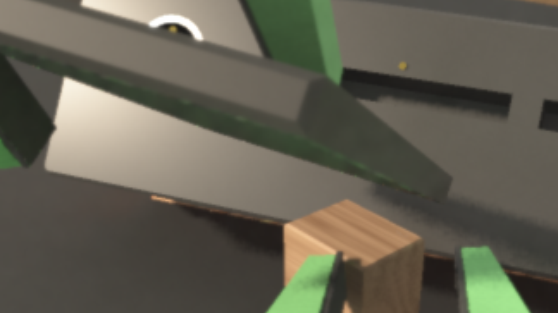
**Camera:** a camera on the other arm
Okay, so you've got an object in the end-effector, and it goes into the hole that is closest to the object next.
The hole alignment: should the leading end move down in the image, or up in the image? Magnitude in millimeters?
21.1 mm up
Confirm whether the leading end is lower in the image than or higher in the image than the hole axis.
Lower
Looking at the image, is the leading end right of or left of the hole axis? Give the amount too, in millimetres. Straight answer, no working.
10.4 mm left
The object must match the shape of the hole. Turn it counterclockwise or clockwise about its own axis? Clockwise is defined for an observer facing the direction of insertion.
Counterclockwise
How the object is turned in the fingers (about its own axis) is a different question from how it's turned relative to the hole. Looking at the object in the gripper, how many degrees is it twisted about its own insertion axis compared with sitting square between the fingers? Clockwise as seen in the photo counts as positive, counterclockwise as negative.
25.1°
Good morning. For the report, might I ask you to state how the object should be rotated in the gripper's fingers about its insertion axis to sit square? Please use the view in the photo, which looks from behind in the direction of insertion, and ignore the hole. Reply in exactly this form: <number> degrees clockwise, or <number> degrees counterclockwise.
25.1 degrees counterclockwise
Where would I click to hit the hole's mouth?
(397, 90)
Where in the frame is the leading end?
(329, 154)
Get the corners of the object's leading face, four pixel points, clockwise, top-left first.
(223, 112), (447, 181), (442, 198), (218, 128)
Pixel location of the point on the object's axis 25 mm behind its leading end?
(290, 136)
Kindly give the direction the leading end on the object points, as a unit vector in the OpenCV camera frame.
[0.16, 0.08, 0.98]
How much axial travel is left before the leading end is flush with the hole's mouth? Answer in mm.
26.1 mm
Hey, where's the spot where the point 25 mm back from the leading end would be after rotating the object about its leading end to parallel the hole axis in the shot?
(289, 136)
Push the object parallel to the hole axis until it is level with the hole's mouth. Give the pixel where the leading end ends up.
(360, 168)
